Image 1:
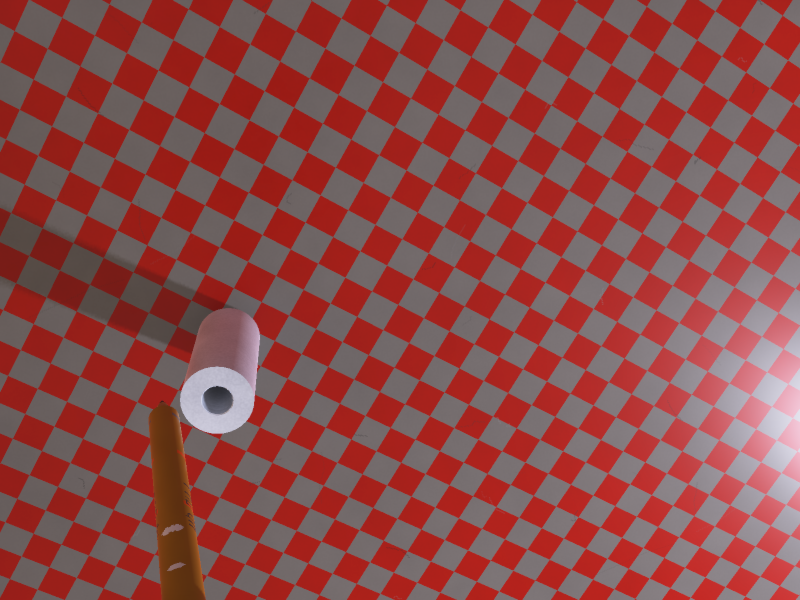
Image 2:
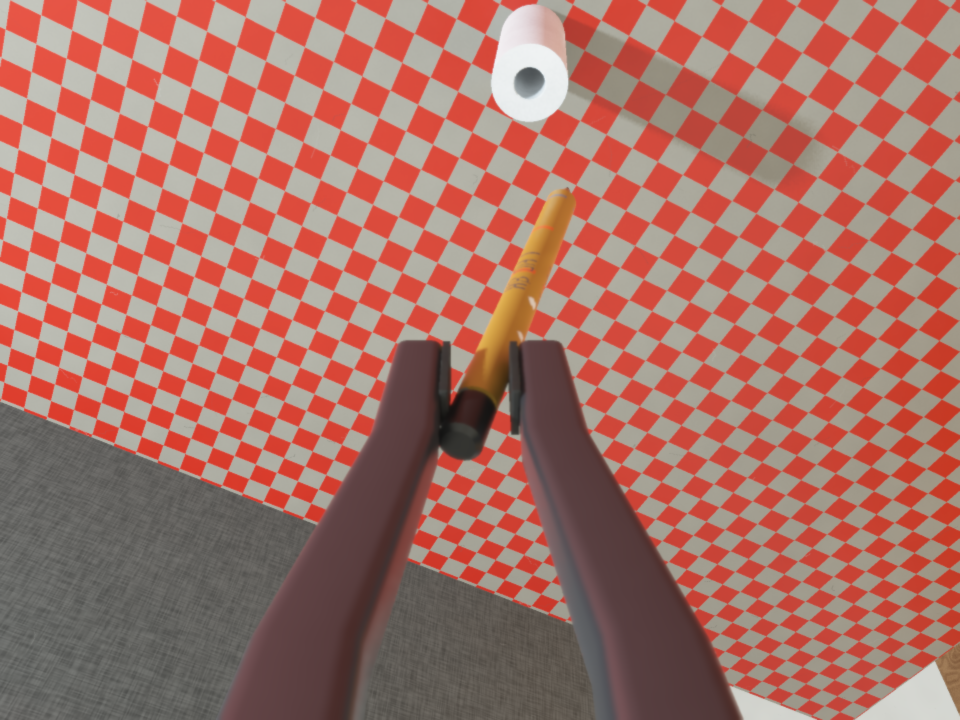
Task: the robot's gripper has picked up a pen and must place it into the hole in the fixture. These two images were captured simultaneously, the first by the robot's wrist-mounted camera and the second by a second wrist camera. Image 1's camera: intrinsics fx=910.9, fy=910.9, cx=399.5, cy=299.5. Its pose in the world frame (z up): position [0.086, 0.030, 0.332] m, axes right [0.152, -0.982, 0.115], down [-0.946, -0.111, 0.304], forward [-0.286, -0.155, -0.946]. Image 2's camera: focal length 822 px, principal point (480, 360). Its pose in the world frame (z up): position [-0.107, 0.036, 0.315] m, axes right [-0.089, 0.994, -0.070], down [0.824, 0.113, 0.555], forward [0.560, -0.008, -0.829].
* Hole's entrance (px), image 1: (217, 400)
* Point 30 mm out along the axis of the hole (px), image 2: (527, 113)
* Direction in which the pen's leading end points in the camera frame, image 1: [-0.28, -0.32, 0.91]
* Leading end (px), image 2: (567, 188)
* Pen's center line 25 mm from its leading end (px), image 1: (166, 444)
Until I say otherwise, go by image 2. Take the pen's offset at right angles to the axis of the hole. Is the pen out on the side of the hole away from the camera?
Yes
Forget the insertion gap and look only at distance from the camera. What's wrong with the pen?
Too far from the camera.
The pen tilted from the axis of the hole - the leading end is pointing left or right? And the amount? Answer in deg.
10° right
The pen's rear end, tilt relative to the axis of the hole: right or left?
Left
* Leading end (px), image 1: (162, 401)
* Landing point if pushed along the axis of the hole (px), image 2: (565, 140)
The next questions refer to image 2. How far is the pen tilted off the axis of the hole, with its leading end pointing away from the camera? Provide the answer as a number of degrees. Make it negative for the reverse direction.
+1
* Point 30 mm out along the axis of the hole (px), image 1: (209, 443)
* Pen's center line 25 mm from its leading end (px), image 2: (552, 224)
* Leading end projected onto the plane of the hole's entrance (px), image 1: (179, 349)
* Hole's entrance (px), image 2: (529, 83)
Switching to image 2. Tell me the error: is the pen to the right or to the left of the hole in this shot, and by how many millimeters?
To the right, 11.2 millimeters
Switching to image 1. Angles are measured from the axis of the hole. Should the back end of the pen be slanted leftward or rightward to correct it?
It should be slanted leftward.
